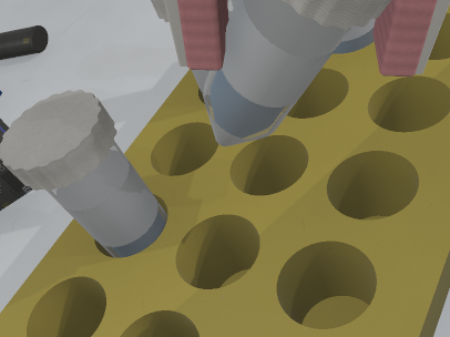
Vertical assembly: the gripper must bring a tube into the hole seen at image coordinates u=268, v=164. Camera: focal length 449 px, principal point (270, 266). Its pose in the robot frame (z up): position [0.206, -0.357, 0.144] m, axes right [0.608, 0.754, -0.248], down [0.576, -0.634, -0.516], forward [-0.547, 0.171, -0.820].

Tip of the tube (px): (224, 138)
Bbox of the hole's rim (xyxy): [230, 135, 308, 195]
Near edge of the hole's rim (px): (280, 191)
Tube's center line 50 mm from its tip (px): (285, 26)
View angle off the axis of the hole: 46.8 degrees
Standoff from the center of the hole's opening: 10.7 mm
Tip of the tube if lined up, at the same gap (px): (259, 139)
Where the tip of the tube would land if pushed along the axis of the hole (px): (234, 162)

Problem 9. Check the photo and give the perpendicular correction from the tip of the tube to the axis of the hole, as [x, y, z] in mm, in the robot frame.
[10.5, 6.8, 0.0]

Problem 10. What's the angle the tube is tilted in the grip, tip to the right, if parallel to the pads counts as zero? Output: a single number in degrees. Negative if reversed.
-21.5

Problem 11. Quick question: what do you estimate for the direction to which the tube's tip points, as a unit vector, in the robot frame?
[-0.58, -0.27, -0.77]

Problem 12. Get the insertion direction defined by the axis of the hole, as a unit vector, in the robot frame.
[0.00, 0.00, -1.00]

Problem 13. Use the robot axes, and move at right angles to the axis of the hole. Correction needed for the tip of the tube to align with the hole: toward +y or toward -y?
+y

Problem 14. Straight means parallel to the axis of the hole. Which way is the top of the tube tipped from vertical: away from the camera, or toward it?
toward

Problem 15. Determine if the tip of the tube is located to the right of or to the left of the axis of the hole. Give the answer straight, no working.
Left

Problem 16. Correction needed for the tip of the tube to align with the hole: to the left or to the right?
Right

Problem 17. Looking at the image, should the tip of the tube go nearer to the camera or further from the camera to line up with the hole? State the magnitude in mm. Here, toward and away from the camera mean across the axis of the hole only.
Nearer, 7.2 mm

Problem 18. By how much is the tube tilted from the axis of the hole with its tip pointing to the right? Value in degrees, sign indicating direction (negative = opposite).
-27.7

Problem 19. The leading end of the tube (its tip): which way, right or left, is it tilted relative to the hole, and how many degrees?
Left, 27.7°

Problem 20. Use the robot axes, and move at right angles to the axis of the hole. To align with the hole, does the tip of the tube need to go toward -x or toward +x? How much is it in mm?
+x, 10.5 mm
